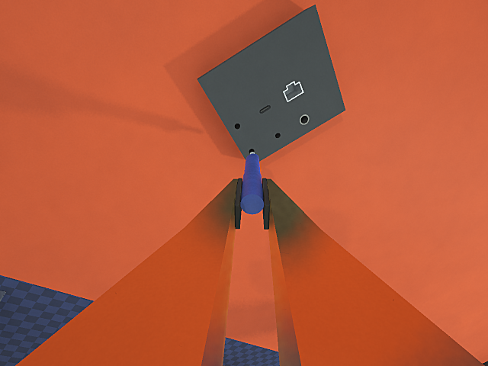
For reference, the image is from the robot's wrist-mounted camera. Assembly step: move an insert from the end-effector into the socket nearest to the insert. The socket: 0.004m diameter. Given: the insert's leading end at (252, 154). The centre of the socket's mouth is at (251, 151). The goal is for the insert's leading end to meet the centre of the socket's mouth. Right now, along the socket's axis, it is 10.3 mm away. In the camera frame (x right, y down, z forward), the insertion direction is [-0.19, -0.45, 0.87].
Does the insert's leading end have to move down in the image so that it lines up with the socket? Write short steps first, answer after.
Tip at (252, 154), socket at (251, 151)
Gap along the axis ≈ 10.3 mm
Pushed straight in, it lands at (249, 149)
Its miss has a component of 2.0 px up in the image
Scale that way ≈ 1.25 px/mm
Offset = 2.0 / 1.25 = 1.6 mm
So: Yes
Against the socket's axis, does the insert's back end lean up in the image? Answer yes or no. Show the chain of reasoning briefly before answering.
Tip at (252, 154)
50 mm back along its center line: (252, 183)
If it were straight, that would be at (273, 186)
The difference has a component of 3.5 px up in the image
At about 1.67 px/mm, that's 3.5 / 1.67 = 2.1 mm
Its back end leans asin(2.1 / 50) = 2° that way, so its tip points down in the image
So: Yes
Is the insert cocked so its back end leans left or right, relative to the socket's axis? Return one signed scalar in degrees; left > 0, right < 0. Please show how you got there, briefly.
Tip at (252, 154)
50 mm back along its center line: (252, 183)
If it were straight, that would be at (273, 186)
The difference has a component of 20.9 px left
At about 1.84 px/mm, that's 20.9 / 1.84 = 11.4 mm
Its back end leans asin(11.4 / 50) = 13° that way, so its tip points right
So: 13
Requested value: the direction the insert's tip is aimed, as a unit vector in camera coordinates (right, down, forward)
[0.04, -0.43, 0.90]
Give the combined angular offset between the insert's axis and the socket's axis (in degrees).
13
